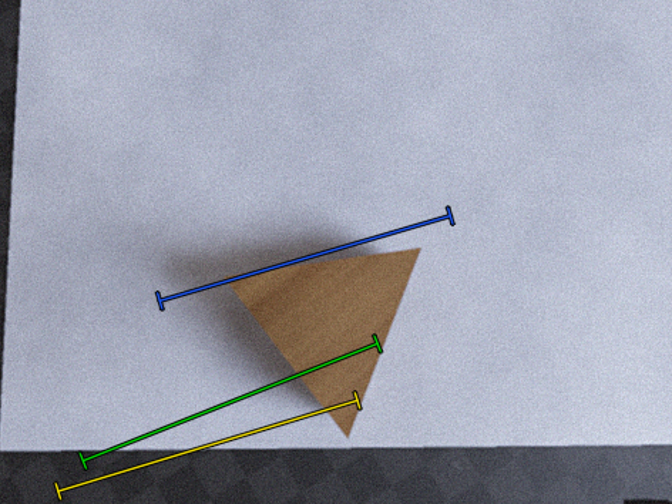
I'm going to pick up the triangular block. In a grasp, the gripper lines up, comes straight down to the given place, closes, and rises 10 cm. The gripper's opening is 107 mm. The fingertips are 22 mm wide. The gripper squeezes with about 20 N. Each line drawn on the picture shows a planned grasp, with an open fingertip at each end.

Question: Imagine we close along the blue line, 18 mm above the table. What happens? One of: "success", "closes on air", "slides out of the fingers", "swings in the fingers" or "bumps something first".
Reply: success
